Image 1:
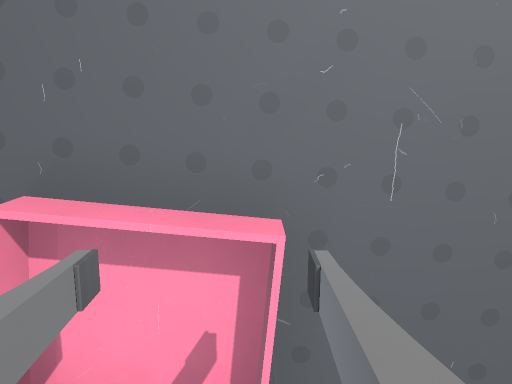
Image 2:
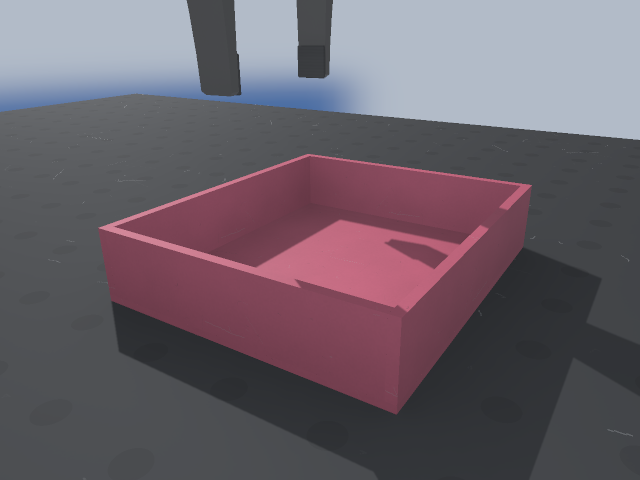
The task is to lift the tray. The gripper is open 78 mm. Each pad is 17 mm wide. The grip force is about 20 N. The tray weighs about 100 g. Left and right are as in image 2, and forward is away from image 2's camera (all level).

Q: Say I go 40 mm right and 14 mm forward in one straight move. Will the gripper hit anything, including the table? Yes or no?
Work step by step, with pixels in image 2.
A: Path of the gripper's tip: [273, 85] to [351, 81]
Height above the table: 74 mm to 74 mm
Nothing is in the way.
Answer: No
